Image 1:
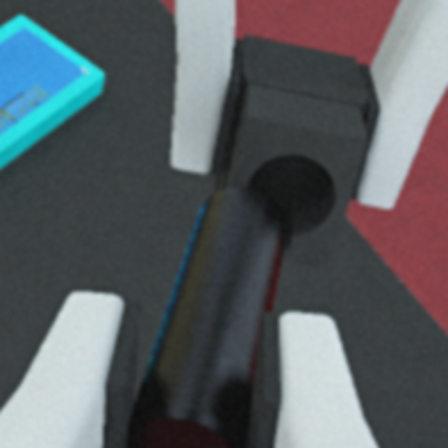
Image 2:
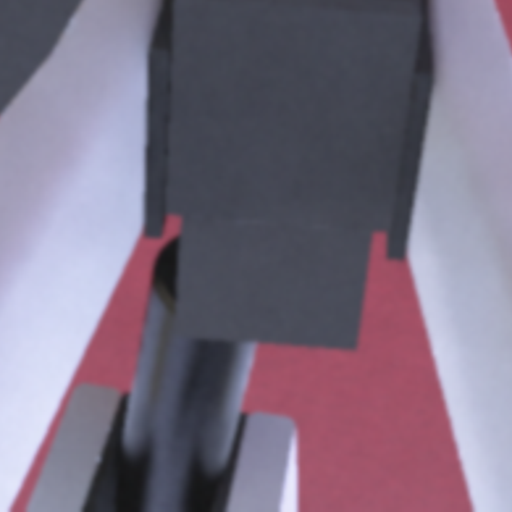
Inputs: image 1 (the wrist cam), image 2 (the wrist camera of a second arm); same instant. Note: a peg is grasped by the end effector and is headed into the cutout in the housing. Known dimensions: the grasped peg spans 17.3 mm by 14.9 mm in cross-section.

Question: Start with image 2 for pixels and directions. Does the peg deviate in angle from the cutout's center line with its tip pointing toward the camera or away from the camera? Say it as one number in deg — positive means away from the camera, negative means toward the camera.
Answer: -9

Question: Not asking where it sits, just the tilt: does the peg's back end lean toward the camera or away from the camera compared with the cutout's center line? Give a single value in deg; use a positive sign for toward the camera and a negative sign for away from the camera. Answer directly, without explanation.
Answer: -9

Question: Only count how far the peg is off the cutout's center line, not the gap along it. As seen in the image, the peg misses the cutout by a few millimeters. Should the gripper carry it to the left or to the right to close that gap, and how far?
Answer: To the right, 7.0 mm

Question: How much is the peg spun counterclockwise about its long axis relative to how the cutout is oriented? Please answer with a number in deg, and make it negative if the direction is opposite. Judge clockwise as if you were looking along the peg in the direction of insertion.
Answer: 1

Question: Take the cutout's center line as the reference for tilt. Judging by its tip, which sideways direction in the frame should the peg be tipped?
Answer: Left

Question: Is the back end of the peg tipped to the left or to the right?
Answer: left

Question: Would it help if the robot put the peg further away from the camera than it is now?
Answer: No

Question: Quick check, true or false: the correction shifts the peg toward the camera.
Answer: True
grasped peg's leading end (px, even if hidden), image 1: (243, 222)
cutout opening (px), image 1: (290, 196)
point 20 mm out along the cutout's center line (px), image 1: (294, 250)
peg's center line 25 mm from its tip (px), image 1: (218, 316)
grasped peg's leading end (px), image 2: (213, 271)
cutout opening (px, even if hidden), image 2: (272, 263)
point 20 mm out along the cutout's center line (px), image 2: (261, 386)
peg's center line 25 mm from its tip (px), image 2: (188, 389)
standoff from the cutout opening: 5.5 mm
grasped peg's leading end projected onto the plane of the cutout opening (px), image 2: (215, 236)
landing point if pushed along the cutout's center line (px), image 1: (244, 208)

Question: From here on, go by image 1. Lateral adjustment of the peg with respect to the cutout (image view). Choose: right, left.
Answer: Right
